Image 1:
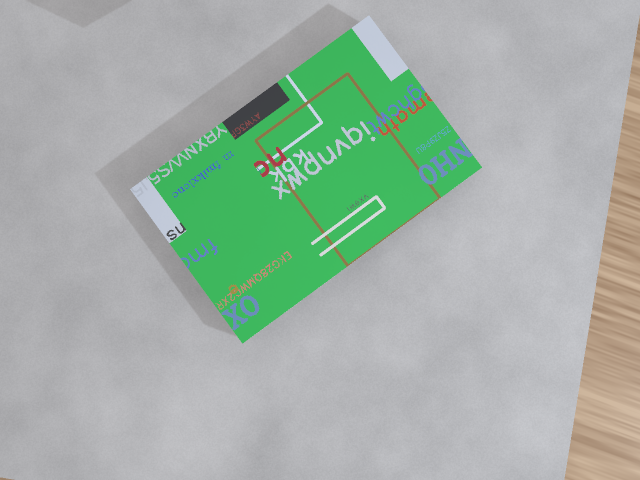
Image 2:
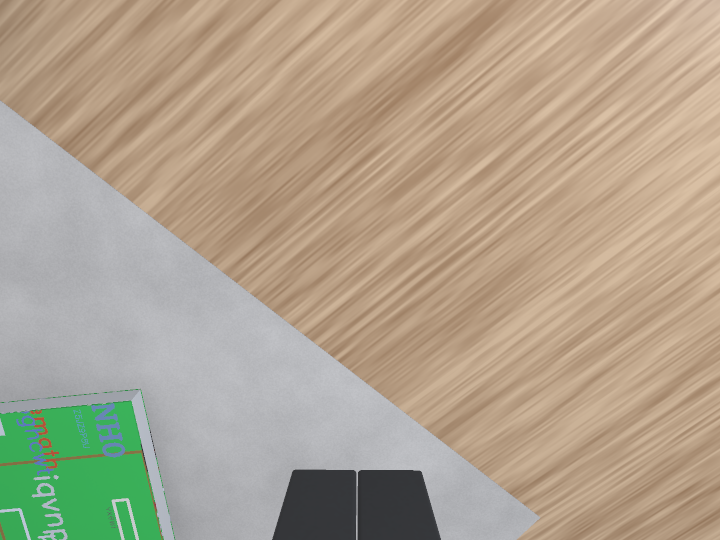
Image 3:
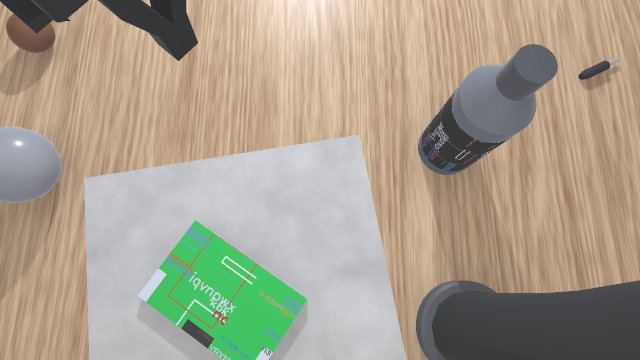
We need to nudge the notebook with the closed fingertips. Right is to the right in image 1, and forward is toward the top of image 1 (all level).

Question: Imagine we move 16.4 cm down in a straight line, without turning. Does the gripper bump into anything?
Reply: Yes
